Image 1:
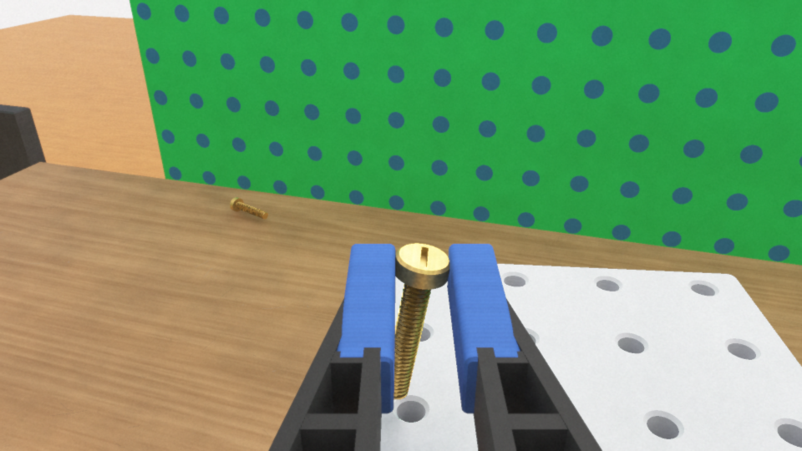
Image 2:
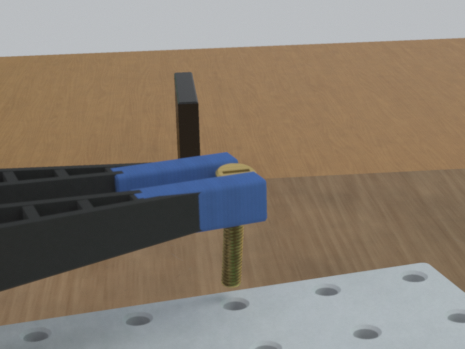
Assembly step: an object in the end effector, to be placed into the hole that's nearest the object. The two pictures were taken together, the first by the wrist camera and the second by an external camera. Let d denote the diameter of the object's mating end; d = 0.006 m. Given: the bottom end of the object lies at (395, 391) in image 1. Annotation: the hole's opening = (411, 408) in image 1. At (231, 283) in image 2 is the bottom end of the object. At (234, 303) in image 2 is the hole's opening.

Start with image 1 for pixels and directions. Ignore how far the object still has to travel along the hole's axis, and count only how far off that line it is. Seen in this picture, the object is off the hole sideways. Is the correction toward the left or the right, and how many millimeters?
Toward the right, 3.6 mm
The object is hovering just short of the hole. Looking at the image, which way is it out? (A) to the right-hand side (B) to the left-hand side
B
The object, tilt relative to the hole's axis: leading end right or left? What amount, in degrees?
left, 9°
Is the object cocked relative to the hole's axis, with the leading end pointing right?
no
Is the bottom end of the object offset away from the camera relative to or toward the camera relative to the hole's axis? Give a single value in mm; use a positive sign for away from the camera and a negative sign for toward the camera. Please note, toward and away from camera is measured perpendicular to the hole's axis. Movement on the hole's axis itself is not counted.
0.4
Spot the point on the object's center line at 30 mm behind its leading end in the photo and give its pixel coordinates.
(418, 283)
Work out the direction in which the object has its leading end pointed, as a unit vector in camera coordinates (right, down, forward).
[-0.16, 0.87, 0.46]
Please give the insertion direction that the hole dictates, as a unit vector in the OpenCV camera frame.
[0.00, 0.88, 0.47]
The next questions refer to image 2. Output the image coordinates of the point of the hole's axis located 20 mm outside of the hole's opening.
(232, 239)
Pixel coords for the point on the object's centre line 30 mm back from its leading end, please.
(235, 192)
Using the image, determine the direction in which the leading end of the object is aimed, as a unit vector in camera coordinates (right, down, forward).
[-0.04, 0.89, 0.45]
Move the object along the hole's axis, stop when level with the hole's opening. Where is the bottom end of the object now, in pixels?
(231, 298)
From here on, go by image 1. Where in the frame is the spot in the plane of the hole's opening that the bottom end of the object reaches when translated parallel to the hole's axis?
(395, 407)
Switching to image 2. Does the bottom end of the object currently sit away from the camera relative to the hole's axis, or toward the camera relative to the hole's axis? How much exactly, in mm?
away, 3.5 mm
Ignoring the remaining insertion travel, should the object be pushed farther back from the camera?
No.
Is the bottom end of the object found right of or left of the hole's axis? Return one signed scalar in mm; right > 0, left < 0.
-0.9
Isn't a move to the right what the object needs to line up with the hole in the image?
Yes
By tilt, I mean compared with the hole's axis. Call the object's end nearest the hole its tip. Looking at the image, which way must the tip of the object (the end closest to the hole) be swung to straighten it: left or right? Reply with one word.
right
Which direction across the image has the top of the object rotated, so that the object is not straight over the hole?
Right
